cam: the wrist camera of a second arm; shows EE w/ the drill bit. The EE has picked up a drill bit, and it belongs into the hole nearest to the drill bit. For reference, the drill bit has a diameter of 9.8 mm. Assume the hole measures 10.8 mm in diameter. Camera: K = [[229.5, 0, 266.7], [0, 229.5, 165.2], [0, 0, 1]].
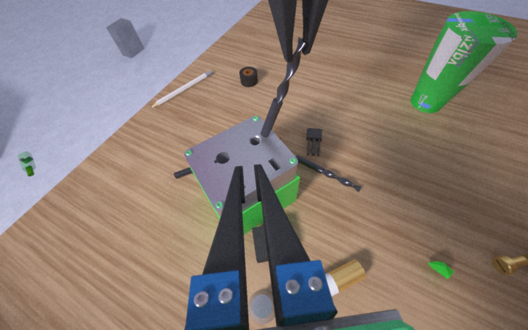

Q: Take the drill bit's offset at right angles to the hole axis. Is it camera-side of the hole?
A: No.
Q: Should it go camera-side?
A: Yes.
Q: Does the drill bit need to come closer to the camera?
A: Yes.
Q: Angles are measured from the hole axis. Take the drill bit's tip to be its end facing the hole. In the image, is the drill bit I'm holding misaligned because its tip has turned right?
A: No
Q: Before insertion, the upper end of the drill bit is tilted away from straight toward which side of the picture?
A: Right
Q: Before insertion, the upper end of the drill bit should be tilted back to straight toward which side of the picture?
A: Left
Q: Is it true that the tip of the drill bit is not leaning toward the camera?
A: No
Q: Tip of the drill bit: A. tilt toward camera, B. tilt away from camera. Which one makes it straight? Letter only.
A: B
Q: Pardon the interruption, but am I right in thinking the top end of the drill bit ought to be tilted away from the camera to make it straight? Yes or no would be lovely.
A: No
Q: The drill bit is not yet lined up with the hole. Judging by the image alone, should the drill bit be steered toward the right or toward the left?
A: Toward the left
